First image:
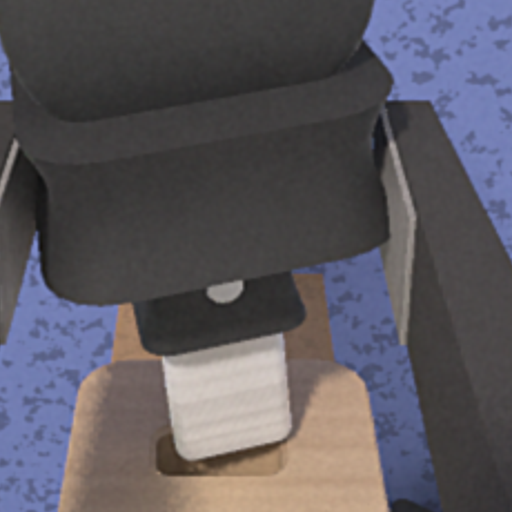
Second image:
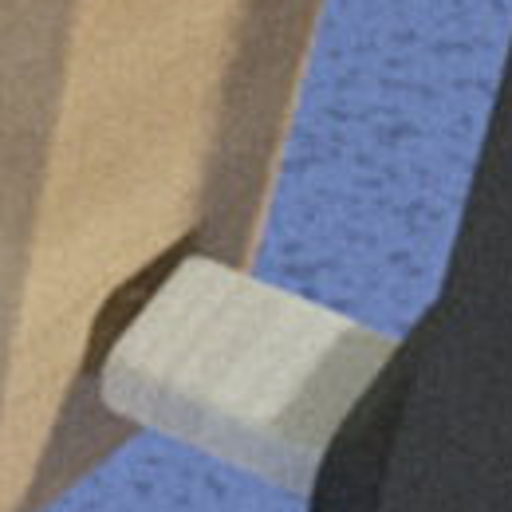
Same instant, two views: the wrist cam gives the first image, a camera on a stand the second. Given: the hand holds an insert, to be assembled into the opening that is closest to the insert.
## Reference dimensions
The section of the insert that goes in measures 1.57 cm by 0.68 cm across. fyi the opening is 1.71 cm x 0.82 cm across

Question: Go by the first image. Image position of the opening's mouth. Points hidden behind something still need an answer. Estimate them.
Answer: (218, 449)

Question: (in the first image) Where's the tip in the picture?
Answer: (232, 433)

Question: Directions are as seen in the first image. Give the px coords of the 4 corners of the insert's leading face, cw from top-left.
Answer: (174, 428), (279, 405), (291, 437), (182, 462)

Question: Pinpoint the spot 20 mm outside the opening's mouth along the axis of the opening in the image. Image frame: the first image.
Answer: (218, 328)

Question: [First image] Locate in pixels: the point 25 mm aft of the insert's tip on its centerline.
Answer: (214, 280)

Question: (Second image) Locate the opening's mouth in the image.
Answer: (146, 299)

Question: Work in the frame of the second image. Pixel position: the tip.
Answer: (147, 328)

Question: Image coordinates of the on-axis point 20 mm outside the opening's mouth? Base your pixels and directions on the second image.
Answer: (344, 402)

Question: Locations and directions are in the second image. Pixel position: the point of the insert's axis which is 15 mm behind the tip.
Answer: (303, 397)

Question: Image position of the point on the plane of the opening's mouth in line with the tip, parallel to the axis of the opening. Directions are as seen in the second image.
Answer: (131, 320)

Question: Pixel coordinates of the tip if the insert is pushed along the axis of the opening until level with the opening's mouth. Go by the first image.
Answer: (232, 442)

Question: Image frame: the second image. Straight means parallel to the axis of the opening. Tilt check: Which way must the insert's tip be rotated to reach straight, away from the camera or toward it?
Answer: The tip must be rotated 4° away from the camera.

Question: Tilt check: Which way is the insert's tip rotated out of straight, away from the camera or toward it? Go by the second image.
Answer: The tip is rotated 4° toward the camera.

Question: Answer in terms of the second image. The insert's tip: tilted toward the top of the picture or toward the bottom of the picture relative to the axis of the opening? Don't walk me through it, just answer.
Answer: Down

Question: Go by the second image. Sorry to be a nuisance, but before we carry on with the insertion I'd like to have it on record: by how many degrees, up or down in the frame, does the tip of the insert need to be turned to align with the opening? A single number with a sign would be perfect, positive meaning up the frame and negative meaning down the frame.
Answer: +4°

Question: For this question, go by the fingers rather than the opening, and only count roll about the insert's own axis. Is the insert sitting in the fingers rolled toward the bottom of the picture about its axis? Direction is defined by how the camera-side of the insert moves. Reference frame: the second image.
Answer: Yes

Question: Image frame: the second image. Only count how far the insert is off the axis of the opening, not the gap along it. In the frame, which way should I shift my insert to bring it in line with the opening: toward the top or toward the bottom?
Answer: top

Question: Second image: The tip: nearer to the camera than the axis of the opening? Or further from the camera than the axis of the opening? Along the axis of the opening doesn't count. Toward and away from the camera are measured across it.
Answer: Nearer

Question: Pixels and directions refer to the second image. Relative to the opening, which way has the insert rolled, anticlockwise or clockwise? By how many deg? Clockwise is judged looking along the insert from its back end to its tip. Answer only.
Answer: 12° anticlockwise

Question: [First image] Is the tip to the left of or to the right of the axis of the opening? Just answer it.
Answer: Right
